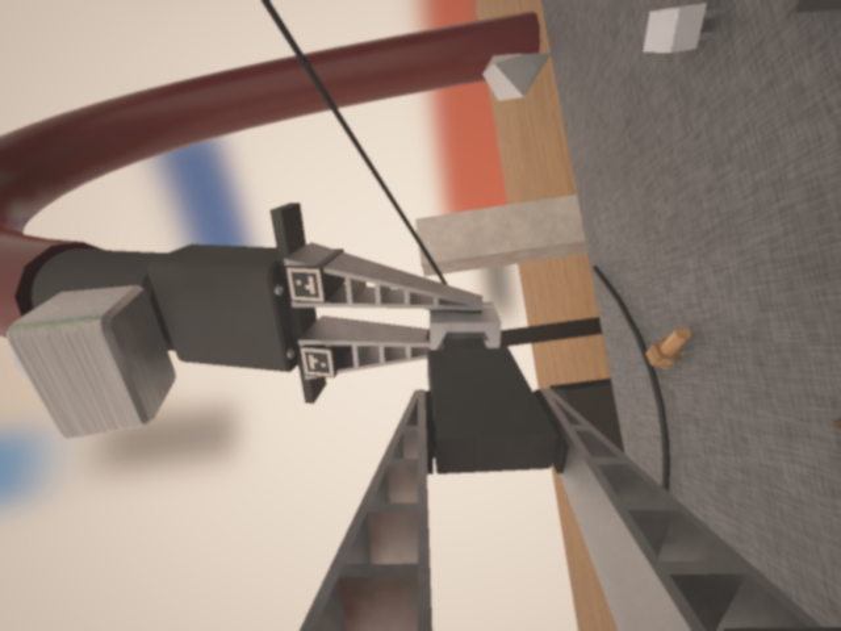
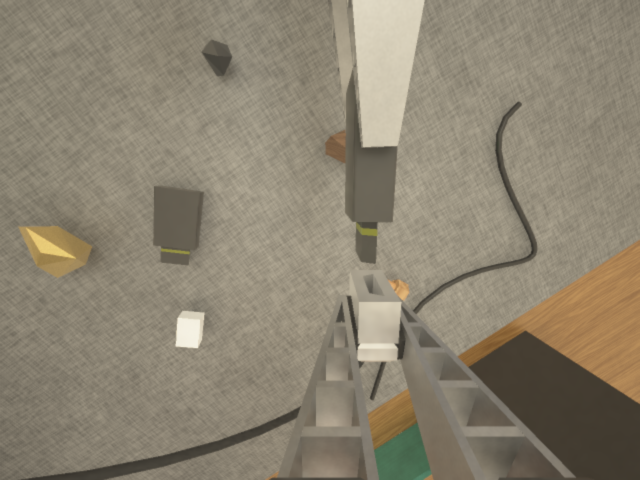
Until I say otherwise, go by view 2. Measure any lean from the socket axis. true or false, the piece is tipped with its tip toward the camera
true

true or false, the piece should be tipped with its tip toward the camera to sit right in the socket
false

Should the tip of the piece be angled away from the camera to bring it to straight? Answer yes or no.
yes

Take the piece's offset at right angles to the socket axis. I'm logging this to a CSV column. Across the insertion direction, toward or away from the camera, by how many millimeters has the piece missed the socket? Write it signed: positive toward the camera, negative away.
3.6

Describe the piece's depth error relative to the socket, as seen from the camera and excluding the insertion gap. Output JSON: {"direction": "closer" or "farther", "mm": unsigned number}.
{"direction": "closer", "mm": 3.6}

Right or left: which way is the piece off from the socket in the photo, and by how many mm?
Left, 3.3 mm

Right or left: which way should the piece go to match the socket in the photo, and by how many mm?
Right, 3.3 mm

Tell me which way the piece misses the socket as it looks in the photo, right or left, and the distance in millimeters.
Left, 3.3 millimeters
